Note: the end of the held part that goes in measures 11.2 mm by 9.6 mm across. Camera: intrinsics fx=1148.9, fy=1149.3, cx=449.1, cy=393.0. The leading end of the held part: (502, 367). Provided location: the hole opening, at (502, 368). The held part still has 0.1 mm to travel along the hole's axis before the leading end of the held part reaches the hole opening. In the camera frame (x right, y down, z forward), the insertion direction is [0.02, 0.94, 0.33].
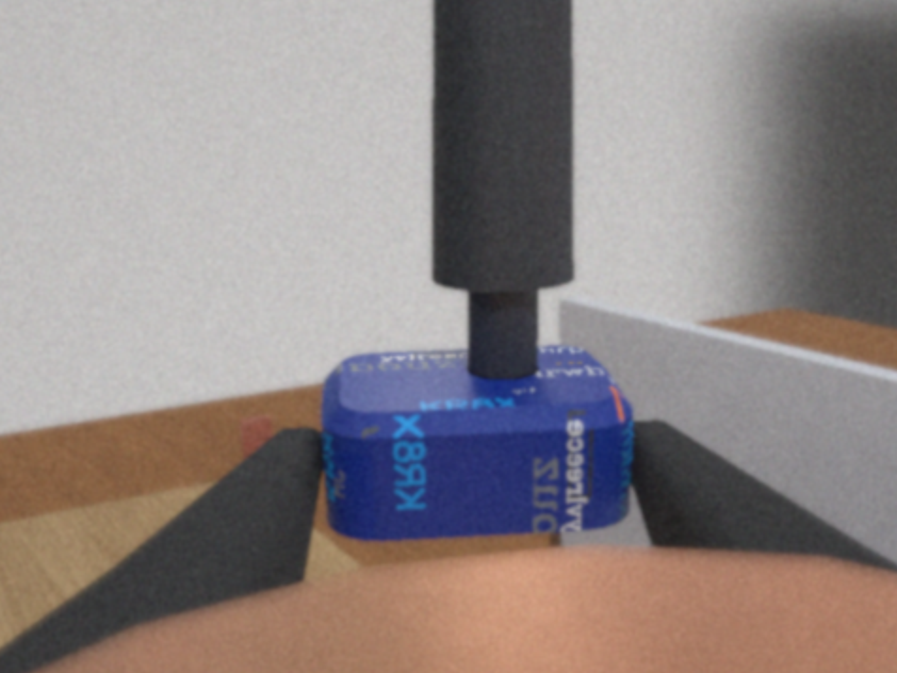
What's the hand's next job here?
It's lined up and straight, so slide it straight in.
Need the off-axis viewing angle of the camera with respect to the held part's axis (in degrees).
72°
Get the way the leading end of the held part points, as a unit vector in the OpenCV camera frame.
[0.02, 0.94, 0.33]
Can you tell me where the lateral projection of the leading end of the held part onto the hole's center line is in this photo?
(502, 367)
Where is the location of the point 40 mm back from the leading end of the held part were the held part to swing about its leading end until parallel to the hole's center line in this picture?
(502, 62)
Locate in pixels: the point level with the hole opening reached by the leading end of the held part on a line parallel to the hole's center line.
(502, 368)
